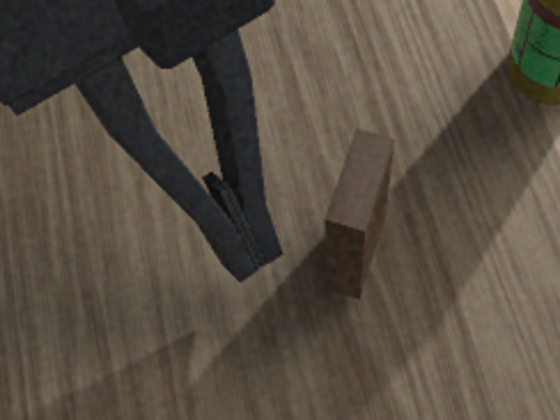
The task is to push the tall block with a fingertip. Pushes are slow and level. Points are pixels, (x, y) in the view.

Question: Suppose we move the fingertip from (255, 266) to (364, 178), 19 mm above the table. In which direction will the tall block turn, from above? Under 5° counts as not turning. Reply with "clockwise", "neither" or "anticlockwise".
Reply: clockwise
